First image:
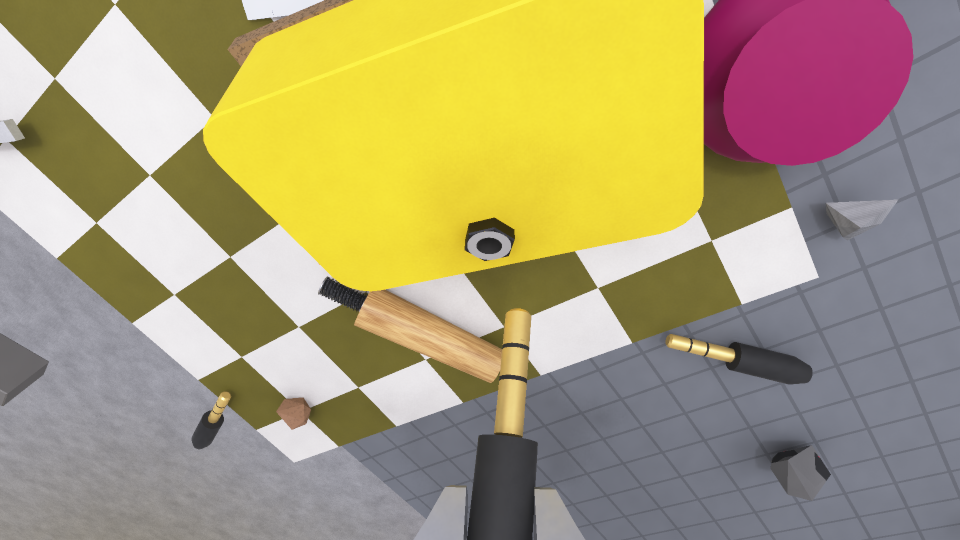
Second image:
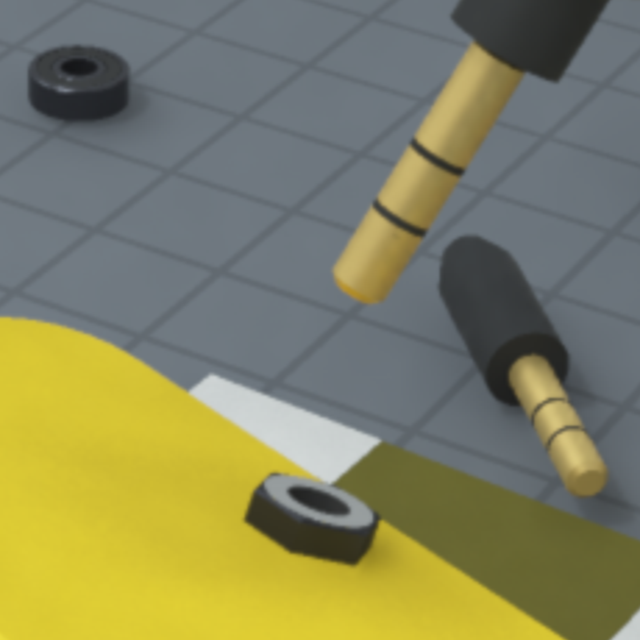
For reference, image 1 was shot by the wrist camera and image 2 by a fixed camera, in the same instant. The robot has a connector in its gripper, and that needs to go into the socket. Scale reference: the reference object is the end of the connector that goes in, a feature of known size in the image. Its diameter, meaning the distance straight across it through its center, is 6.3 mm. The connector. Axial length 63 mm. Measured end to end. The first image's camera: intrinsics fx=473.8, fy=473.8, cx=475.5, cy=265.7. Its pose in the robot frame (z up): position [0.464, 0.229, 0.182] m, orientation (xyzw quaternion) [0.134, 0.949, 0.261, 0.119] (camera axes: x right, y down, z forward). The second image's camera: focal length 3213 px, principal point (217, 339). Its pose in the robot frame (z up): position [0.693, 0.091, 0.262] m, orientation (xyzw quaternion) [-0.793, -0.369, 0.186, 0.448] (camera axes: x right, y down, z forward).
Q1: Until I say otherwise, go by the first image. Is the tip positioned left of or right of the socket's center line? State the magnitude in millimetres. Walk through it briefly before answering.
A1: Tip at (518, 311), socket at (489, 246)
Gap along the axis ≈ 20.7 mm
Pushed straight in, it lands at (517, 247)
Its miss has a component of 27.8 px right
Scale that way ≈ 3.67 px/mm
Offset = 27.8 / 3.67 = 7.6 mm
Answer: right, 7.6 mm

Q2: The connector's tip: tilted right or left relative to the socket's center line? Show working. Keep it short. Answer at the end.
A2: Tip at (518, 311)
30 mm back along its center line: (508, 439)
If it were straight, that would be at (522, 434)
The difference has a component of 13.9 px left
At about 4.71 px/mm, that's 13.9 / 4.71 = 3.0 mm
Its tail end leans asin(3.0 / 30) = 6° that way, so its tip points right
Answer: right

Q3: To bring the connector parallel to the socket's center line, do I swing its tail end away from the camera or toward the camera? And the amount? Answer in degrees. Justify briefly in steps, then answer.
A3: If it were straight, the connector would be seen about 58° from end-on
It's seen about 69° from end-on
Its tail end leans 69 - 58 = 11° away from the camera, so its tip points toward the camera
Answer: toward, 11°
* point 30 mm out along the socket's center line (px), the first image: (487, 343)
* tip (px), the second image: (354, 292)
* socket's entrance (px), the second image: (318, 501)
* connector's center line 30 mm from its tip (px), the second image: (504, 48)
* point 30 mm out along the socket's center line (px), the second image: (411, 237)
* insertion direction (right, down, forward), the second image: [-0.31, 0.91, 0.29]
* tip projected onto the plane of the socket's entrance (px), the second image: (292, 470)

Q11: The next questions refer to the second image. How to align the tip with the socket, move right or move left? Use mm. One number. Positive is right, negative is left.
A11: 3.7

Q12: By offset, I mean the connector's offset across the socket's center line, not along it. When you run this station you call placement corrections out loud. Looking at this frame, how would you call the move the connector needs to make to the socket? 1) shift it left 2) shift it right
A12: 2
